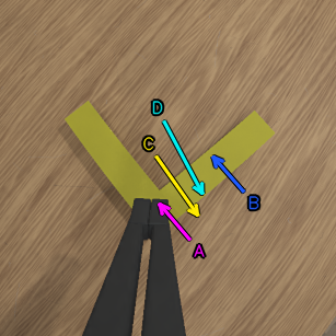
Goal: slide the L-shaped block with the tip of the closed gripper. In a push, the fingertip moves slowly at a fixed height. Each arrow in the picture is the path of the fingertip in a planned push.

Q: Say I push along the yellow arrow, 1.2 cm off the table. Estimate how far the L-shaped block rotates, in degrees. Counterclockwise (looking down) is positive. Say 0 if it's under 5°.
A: 0

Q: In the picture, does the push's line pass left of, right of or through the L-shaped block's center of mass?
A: Through it

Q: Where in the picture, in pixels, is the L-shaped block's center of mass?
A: (165, 166)

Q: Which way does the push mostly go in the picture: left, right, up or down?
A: down
